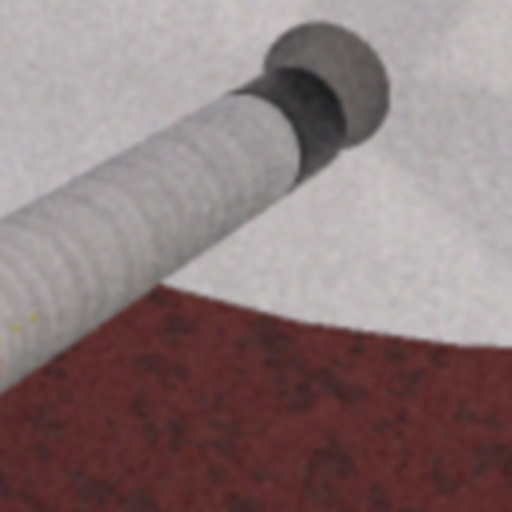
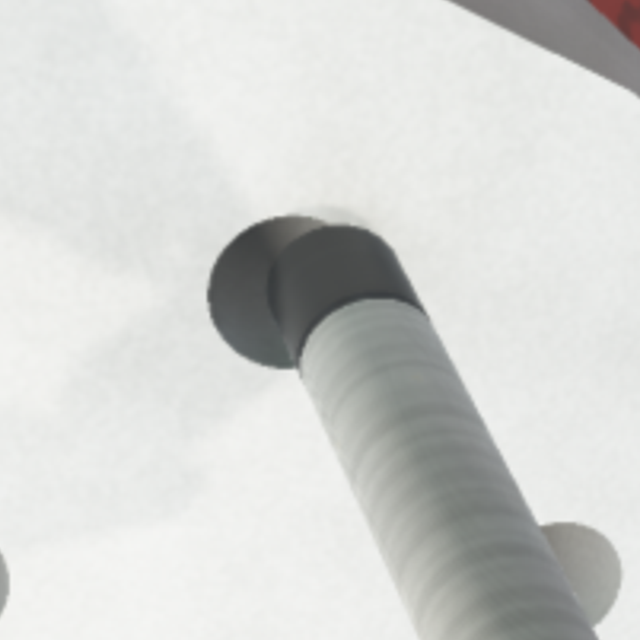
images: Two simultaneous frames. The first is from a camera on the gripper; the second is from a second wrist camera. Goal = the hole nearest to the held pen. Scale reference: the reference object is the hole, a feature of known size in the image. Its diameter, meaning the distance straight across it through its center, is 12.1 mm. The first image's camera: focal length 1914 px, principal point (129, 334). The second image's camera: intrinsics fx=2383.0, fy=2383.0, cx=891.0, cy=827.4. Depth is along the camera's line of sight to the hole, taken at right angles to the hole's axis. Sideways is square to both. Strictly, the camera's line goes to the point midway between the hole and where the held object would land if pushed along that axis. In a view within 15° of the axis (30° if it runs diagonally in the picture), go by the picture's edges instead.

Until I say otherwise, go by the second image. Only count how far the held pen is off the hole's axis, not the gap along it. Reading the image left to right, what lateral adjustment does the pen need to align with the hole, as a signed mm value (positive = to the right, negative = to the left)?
-3.1 mm

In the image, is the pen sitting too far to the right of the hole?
Yes

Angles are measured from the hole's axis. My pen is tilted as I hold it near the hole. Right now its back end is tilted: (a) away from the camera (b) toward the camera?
a
